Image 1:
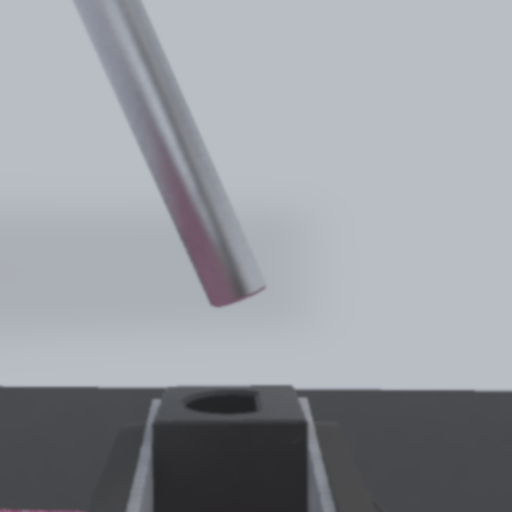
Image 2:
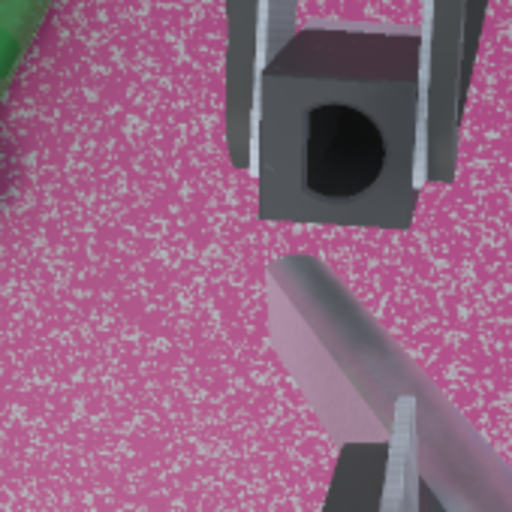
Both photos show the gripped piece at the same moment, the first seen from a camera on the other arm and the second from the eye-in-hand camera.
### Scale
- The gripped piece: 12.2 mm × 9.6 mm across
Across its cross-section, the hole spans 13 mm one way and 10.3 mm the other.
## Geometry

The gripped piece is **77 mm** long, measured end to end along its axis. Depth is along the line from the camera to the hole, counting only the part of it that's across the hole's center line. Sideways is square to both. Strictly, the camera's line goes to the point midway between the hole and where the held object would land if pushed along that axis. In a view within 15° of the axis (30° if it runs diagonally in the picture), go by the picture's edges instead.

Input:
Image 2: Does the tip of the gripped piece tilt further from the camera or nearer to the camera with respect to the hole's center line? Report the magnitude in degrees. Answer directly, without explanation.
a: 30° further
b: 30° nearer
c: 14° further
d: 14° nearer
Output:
c
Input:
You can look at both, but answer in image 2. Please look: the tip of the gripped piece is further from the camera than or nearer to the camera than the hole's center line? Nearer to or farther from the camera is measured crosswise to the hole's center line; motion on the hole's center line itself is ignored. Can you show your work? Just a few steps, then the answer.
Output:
Image 2: tip at x=293, y=299, hole at x=335, y=152
Image 1: tip at x=244, y=292, hole at x=229, y=401
Let g be the gap along the axis, d the offset away from image 2's camera, and s the offset to the right in image 2
s ≈ 3.5 mm
In image 2 it looks 18.7 mm out along the axis: 0.31 g + 0.95 d - 0.03 s = 18.7
In image 1 it looks 17.6 mm out along the axis: 0.97 g + 0.23 d + 0.1 s = 17.6
Solving: g = 14.2 mm, d = 15.2 mm
Answer: further
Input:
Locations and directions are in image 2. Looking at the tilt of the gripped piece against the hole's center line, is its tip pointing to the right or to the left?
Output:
left
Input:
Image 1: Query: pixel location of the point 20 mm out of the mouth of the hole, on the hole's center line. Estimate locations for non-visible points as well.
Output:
x=228, y=263
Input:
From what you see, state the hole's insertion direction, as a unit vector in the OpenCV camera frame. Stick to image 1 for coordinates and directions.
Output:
[0.01, 1.00, 0.06]
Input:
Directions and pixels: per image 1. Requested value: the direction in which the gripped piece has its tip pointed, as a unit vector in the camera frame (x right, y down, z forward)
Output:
[0.40, 0.91, 0.13]
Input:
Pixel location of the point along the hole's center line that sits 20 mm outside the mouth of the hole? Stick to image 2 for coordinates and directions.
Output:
x=310, y=199
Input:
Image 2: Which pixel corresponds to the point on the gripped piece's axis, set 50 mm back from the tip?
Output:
x=422, y=469
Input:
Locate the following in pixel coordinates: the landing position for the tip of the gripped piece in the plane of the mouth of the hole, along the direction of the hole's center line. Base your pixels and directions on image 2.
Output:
x=312, y=259
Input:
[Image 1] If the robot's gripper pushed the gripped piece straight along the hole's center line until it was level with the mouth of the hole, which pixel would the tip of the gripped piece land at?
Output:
x=245, y=377
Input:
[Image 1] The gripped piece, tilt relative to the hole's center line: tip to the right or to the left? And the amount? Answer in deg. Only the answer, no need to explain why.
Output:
right, 23°
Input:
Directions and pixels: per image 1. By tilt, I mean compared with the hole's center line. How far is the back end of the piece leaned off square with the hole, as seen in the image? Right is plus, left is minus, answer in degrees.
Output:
-23°
